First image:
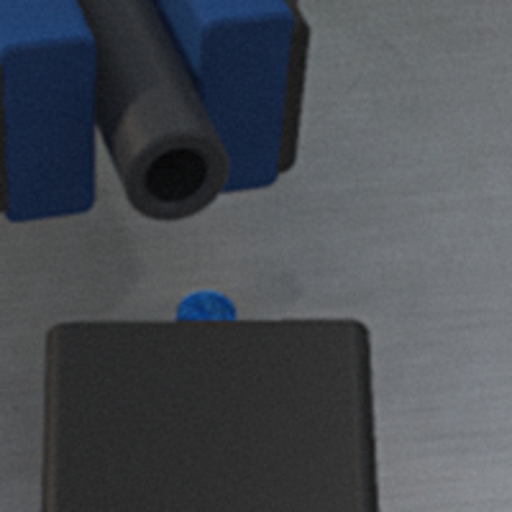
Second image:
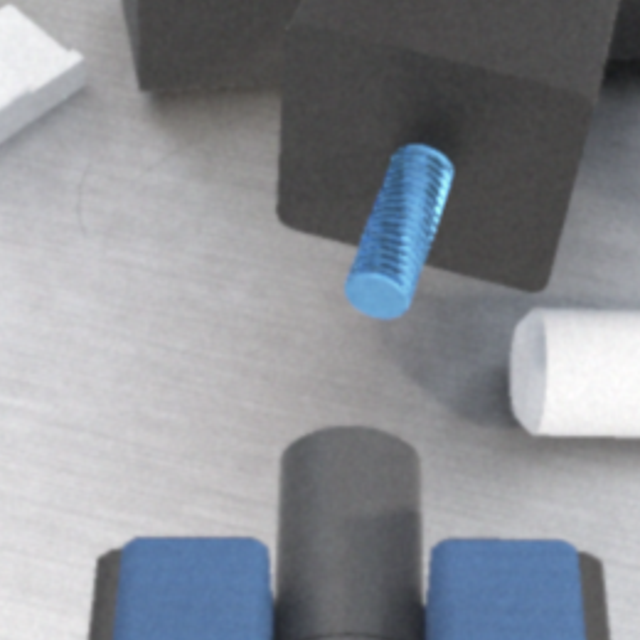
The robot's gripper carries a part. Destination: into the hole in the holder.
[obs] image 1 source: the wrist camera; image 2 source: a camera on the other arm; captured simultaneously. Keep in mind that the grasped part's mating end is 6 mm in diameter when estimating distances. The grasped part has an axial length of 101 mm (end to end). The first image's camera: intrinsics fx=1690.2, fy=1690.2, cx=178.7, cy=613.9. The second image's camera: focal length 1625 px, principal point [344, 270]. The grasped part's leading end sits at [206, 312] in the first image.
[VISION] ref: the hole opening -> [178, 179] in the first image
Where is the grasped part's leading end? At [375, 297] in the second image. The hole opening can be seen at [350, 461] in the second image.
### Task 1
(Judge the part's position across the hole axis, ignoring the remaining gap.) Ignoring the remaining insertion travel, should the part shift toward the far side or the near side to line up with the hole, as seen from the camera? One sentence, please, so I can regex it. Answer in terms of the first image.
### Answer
It should shift toward the near side.
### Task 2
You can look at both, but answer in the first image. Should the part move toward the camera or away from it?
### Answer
toward
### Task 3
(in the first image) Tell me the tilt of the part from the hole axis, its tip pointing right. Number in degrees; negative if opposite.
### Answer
+15.3
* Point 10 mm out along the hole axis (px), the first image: [205, 240]
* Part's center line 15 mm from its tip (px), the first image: [207, 424]
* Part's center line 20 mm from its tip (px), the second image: [433, 138]
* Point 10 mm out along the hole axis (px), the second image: [350, 356]
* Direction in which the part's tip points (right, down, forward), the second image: [-0.28, 0.74, -0.62]
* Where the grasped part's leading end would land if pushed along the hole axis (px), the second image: [377, 476]
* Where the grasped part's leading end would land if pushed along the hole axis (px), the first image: [157, 200]
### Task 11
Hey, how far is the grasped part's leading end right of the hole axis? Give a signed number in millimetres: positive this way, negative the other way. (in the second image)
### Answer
+2
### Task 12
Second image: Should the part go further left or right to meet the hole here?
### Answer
left
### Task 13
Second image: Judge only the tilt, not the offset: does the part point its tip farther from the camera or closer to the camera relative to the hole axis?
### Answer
Closer
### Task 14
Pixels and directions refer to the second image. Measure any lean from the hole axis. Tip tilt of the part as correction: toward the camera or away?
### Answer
As correction, the tip should be tilted 1.9° away from the camera.
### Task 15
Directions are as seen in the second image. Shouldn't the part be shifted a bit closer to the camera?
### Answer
Yes
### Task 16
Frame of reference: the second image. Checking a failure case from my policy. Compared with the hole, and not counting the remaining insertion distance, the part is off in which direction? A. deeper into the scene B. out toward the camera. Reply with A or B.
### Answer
A
